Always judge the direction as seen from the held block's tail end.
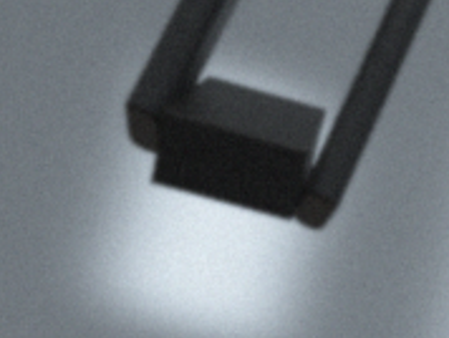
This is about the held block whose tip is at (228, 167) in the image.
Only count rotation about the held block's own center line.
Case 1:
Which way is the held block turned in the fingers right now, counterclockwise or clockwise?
Clockwise
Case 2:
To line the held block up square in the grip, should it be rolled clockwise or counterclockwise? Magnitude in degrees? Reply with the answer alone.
Counterclockwise, 10.7°
